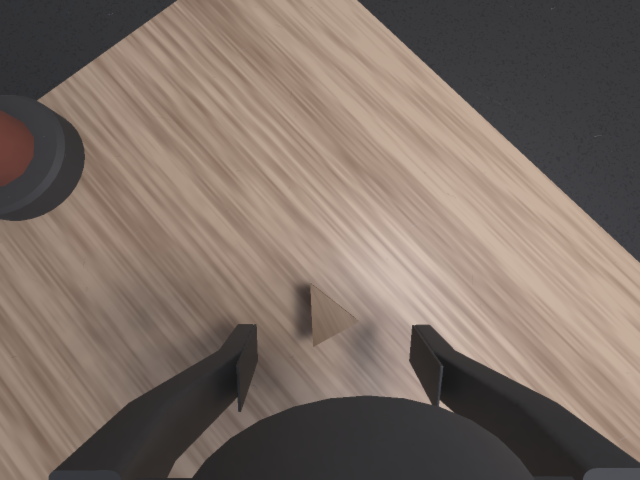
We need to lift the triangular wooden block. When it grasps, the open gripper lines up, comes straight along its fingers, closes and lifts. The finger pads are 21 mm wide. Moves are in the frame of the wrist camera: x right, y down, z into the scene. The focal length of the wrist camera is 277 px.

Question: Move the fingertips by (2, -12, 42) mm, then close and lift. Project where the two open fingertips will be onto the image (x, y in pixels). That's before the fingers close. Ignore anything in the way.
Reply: (275, 301) and (393, 302)

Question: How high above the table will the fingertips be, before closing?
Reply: 15 mm

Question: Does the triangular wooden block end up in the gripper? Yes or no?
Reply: Yes

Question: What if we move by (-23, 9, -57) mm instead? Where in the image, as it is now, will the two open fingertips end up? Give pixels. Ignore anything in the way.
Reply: (140, 439) and (397, 439)

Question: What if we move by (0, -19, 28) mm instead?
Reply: (267, 295) and (395, 295)
